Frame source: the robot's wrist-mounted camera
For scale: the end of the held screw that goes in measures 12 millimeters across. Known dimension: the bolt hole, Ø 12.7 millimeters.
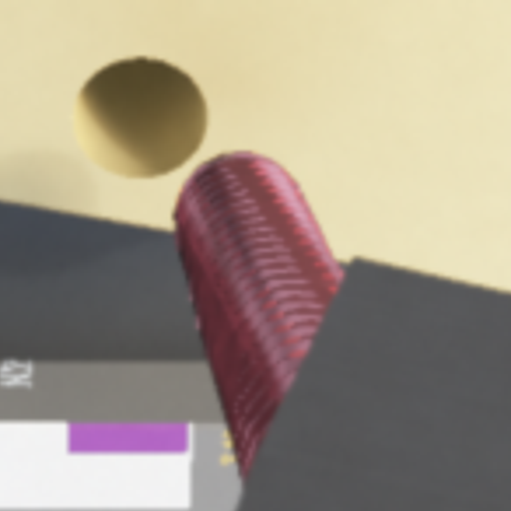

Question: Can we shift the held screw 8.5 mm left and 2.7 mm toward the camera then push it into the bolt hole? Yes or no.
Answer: No. Tilt the held screw's back end 5.0° left and 8.5° away from the camera, pivoting on its tip. Then make that move, and push it straight in.
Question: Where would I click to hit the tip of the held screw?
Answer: (238, 212)
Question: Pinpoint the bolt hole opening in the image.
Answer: (140, 118)
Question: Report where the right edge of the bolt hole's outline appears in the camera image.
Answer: (208, 116)
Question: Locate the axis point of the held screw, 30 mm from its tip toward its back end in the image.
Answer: (289, 350)
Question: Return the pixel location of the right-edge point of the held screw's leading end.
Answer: (303, 208)
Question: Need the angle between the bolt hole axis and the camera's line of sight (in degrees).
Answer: 25.2°
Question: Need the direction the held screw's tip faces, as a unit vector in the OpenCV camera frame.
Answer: [-0.14, -0.26, 0.96]
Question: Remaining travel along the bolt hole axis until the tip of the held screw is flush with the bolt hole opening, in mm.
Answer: 14.3 mm
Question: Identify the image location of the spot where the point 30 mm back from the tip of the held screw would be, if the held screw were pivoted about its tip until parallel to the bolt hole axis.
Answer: (254, 407)
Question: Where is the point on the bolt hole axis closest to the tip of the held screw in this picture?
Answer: (139, 189)
